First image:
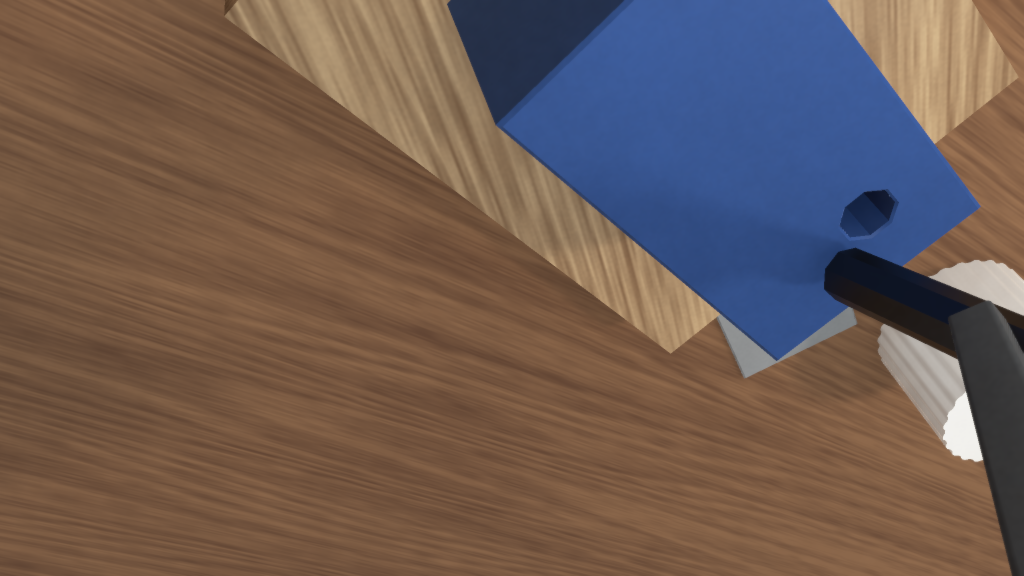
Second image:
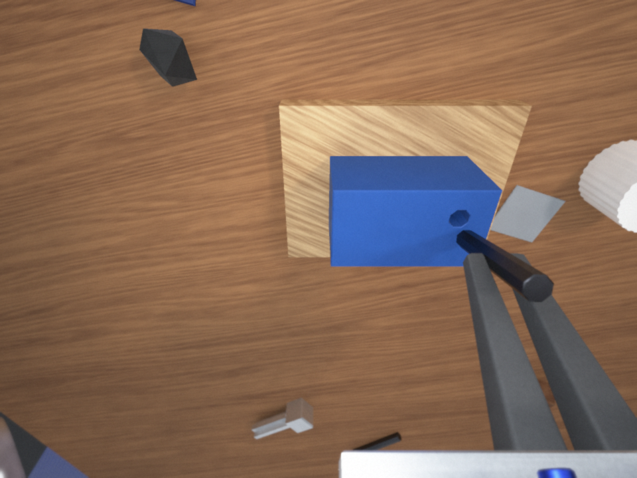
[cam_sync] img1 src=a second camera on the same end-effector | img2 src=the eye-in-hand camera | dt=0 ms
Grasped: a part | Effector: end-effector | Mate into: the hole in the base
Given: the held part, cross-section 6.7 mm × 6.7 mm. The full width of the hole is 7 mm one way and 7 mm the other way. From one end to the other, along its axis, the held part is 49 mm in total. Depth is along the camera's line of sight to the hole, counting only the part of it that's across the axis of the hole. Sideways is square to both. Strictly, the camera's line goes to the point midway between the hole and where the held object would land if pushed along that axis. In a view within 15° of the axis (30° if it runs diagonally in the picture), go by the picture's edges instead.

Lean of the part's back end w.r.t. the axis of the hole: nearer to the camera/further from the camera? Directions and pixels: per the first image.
nearer

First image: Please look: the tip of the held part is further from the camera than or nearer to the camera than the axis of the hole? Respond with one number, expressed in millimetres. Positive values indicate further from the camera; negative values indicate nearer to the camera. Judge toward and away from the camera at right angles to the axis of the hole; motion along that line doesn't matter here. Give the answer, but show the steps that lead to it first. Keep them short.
The first image: tip at (843, 273), hole at (868, 215)
The second image: tip at (465, 238), hole at (459, 219)
Let g be the gap along the axis, d the offset away from the first image's camera, and s the offset to the right in the first image
s ≈ -6.9 mm
In the first image it looks 3.9 mm out along the axis: 0.73 g + 0.68 d + 0.02 s = 3.9
In the second image it looks -2.1 mm across the axis (right is positive): 0.75 d + 0.66 s = -2.1
Solving: g = 2.5 mm, d = 3.3 mm
So: 3.3

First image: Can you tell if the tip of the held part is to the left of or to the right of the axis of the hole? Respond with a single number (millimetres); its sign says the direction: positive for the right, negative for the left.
-6.9
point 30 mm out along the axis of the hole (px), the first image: (1010, 376)
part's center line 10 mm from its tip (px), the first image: (900, 298)
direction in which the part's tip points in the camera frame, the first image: [-0.39, -0.32, 0.86]
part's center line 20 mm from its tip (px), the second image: (487, 253)
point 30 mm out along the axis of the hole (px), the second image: (494, 271)
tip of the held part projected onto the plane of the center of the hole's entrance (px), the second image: (463, 235)
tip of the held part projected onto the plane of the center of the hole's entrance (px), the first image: (834, 262)
